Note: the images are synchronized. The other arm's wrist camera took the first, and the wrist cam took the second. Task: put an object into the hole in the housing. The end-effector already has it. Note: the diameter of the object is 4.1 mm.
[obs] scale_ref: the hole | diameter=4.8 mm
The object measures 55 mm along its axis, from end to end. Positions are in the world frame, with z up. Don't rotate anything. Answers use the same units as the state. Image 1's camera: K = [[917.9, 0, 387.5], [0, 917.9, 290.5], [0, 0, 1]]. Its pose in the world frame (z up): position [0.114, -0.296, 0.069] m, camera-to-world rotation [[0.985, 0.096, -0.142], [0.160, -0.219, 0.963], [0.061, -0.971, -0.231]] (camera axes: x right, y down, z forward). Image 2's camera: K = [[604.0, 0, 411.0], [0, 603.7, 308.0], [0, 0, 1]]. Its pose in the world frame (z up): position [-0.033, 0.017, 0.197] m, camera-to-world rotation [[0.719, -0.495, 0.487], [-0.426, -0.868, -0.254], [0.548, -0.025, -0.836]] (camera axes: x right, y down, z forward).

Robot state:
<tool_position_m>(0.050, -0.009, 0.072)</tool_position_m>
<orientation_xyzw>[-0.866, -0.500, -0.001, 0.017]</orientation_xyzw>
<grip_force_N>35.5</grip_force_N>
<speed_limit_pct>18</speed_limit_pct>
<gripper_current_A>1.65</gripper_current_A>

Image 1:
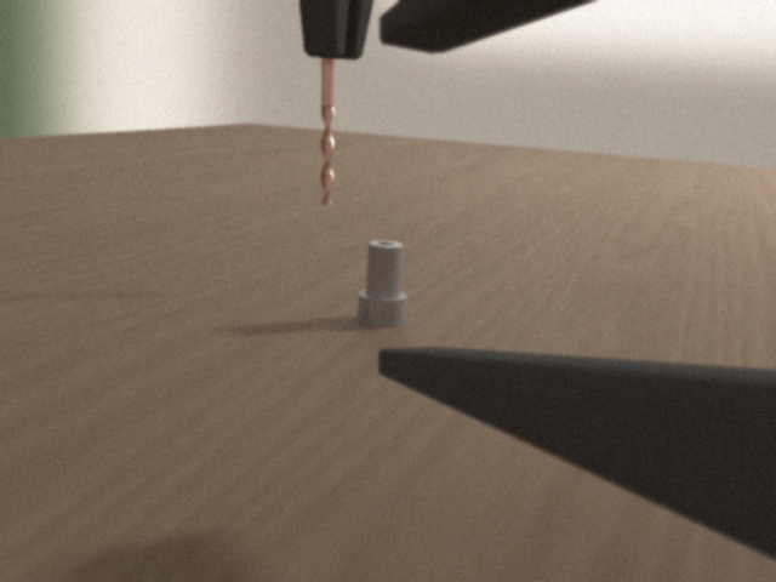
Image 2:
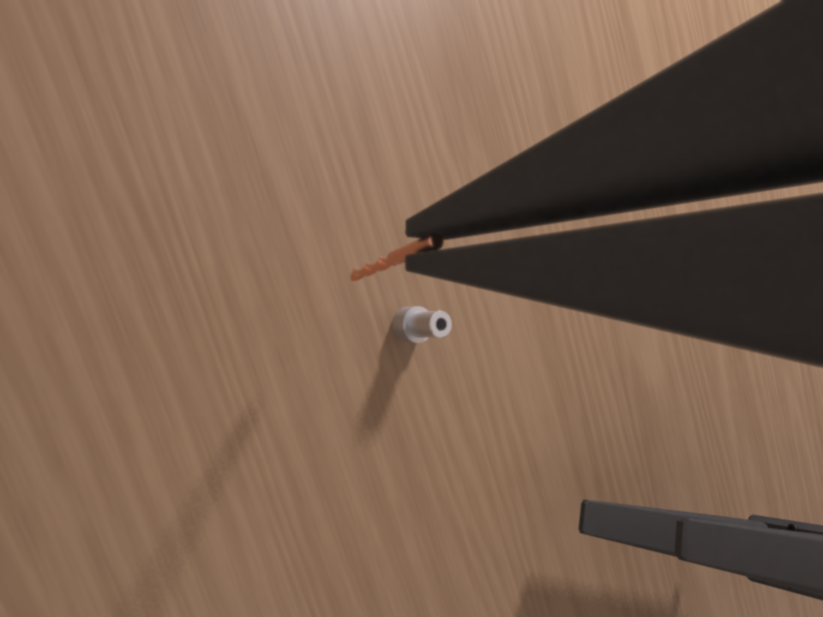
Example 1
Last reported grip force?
35.5 N

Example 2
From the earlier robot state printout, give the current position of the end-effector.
(0.050, -0.009, 0.072)
